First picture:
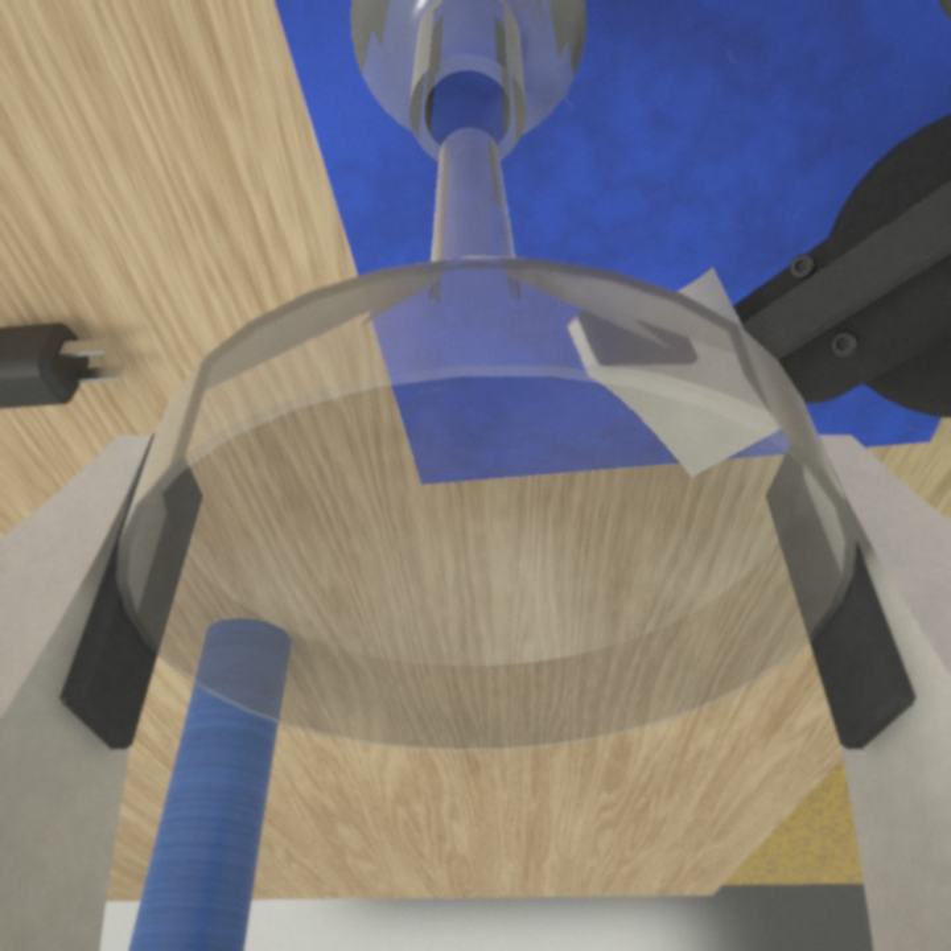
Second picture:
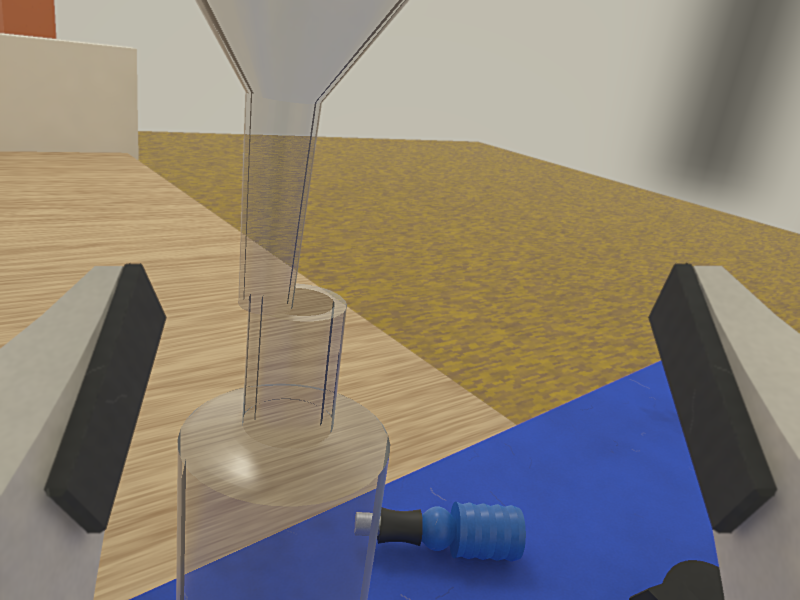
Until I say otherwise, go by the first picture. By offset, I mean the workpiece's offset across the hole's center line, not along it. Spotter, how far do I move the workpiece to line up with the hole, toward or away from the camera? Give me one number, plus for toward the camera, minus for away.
+6.1 mm
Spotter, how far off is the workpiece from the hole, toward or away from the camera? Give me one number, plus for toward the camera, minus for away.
-6.1 mm
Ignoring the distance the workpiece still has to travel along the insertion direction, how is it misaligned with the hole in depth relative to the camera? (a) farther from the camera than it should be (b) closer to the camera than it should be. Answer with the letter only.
a
